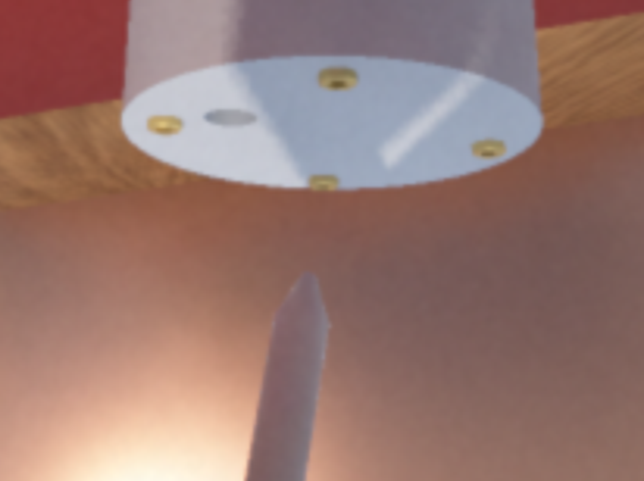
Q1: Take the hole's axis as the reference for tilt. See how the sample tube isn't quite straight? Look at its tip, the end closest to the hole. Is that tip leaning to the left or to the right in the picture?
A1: Right
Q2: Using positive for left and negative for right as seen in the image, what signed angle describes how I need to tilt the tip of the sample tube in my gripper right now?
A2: 8.9°
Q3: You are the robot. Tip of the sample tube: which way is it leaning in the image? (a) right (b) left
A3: a
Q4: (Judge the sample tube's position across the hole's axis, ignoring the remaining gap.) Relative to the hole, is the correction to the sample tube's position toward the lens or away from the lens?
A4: Away from the lens
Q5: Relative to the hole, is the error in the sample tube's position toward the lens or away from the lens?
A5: Toward the lens
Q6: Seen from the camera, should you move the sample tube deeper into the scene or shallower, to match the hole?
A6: Deeper
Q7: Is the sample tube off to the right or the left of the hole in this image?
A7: The right
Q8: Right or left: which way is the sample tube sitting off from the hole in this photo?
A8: right
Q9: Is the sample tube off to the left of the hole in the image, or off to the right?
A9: It's off to the right.
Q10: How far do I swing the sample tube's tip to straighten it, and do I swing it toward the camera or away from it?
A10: 14.3°, toward the camera
